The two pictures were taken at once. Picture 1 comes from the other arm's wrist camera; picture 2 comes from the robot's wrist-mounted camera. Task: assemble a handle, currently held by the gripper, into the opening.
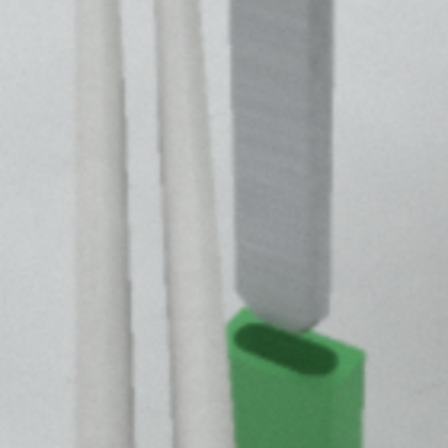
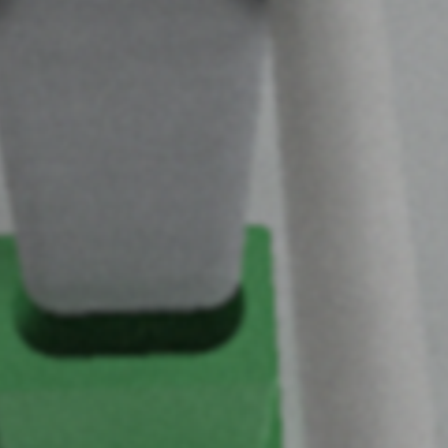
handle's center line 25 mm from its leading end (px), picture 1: (281,184)
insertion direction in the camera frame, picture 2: [0.04, 0.35, 0.93]
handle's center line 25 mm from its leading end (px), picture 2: (128,188)
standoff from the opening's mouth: 5.6 mm
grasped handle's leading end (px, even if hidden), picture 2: (132,284)
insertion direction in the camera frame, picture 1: [0.07, 0.87, 0.49]
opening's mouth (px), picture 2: (128,307)
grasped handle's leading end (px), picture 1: (282,320)
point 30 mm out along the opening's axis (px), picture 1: (285,187)
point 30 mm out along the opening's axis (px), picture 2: (123,196)
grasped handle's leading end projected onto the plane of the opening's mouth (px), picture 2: (132,303)
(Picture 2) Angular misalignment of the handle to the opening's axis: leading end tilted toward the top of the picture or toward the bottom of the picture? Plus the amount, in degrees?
0 deg
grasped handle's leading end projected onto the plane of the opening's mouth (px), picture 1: (282,349)
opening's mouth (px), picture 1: (285,348)
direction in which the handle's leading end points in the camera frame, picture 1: [0.07, 0.87, 0.50]
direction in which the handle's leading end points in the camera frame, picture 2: [0.04, 0.35, 0.93]
